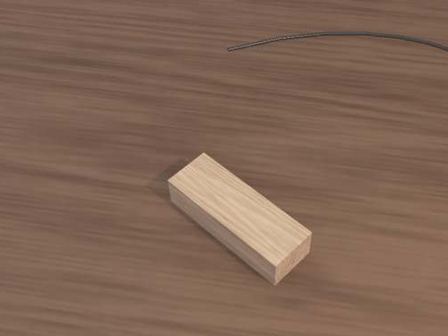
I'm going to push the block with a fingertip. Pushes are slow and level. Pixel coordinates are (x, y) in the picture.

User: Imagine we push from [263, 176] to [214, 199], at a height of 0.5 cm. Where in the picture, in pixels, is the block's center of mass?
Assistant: [237, 216]

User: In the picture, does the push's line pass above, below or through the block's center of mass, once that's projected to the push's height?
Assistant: Above it

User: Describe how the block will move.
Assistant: It slides, and turns counterclockwise by about 25° (seen from above).
